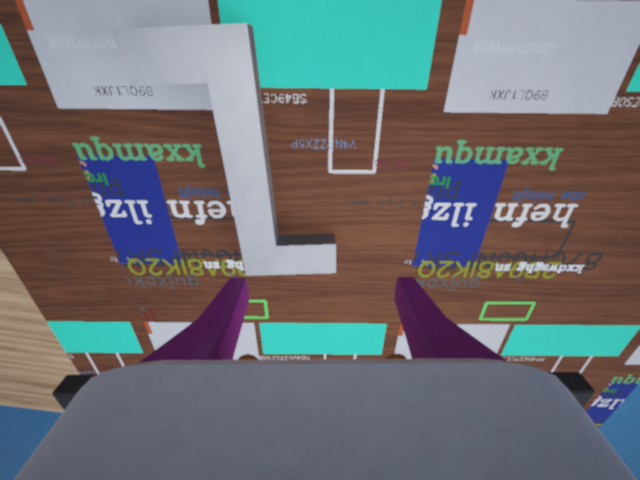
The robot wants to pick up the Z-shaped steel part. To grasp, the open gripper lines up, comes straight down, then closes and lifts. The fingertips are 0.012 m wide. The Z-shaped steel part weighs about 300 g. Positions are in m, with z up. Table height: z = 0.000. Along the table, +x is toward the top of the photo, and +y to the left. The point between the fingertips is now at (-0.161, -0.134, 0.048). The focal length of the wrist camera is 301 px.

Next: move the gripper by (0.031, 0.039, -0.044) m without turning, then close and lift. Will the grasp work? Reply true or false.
true
